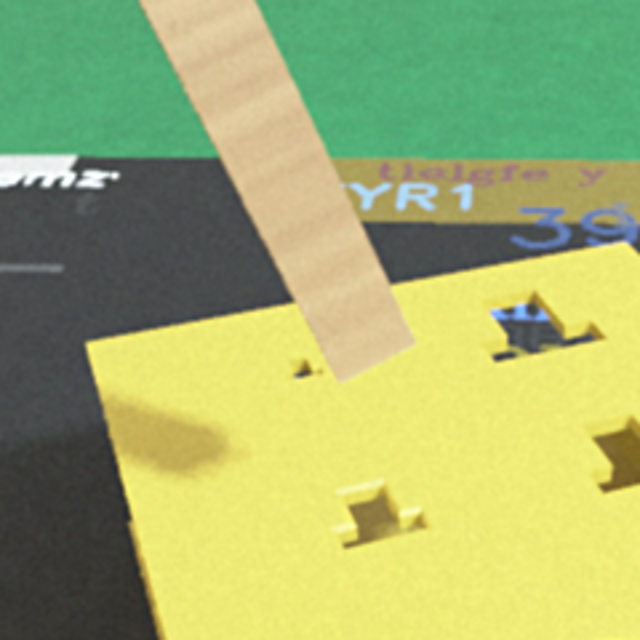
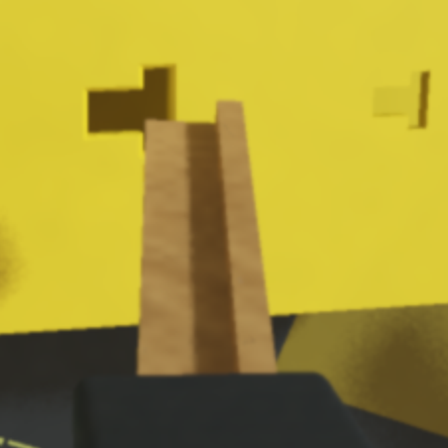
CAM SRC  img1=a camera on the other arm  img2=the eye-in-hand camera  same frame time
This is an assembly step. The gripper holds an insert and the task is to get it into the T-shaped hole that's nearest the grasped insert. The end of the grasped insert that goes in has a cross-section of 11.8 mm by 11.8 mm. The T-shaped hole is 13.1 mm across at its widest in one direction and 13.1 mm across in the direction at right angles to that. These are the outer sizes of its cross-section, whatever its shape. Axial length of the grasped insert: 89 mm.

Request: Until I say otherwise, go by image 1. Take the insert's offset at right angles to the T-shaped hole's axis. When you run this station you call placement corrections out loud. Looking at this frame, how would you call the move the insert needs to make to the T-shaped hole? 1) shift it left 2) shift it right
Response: 1
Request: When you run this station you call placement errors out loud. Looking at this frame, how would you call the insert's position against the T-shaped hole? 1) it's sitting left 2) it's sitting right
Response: 2
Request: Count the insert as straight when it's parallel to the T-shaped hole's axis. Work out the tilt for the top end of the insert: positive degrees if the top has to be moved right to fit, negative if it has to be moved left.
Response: +21°
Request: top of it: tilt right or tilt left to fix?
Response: right
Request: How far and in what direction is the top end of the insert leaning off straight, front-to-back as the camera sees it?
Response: 10° away from the camera
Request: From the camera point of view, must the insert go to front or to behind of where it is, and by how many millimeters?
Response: To behind, 1 mm
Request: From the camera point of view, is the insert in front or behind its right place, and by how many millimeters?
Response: In front, 1 mm
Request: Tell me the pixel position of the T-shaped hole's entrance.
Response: (373, 511)
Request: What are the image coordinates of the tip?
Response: (368, 352)
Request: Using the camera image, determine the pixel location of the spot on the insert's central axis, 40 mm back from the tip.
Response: (230, 74)
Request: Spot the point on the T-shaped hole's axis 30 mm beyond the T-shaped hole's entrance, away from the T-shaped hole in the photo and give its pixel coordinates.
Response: (358, 341)
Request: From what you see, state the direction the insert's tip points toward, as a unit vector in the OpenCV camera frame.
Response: [0.36, 0.79, 0.49]
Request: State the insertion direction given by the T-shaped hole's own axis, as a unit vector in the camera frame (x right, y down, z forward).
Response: [-0.01, 0.78, 0.62]
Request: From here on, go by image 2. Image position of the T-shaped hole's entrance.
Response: (130, 112)
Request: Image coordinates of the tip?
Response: (191, 140)
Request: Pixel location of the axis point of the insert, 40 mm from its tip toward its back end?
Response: (199, 335)
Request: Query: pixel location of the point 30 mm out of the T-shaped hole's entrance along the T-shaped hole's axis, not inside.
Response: (184, 150)
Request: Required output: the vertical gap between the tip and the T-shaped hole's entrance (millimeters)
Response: 29 mm
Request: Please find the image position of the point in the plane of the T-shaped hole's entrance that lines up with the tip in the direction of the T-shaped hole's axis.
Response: (138, 105)
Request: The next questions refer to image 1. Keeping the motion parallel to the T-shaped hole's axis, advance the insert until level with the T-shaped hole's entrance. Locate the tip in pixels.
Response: (382, 514)
